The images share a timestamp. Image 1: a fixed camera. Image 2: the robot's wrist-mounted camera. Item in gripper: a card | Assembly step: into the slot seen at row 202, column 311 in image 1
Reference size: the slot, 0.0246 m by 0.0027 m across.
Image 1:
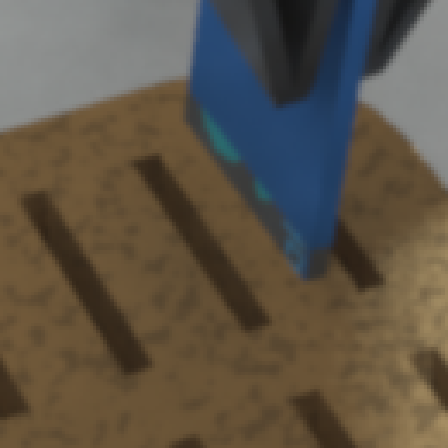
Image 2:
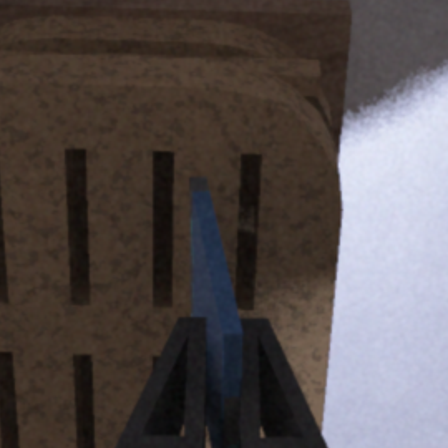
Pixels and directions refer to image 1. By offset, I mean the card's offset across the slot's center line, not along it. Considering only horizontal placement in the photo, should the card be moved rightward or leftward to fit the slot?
It should be moved rightward.
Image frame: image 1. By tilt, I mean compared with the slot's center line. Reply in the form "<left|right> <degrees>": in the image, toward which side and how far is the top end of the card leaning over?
right 7
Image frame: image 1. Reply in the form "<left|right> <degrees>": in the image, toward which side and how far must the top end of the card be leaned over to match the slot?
left 7
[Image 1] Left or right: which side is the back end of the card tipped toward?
Right
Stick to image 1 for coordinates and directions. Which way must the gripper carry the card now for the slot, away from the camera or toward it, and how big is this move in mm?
Away from the camera, 3.7 mm.
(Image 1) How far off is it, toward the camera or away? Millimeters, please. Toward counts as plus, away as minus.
+3.7 mm
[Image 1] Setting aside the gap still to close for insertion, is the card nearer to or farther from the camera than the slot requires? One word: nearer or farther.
nearer
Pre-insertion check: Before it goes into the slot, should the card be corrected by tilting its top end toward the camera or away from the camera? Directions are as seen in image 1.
Its top end should be tilted 4° toward the camera.
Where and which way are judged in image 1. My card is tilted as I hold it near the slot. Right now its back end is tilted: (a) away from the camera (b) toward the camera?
a
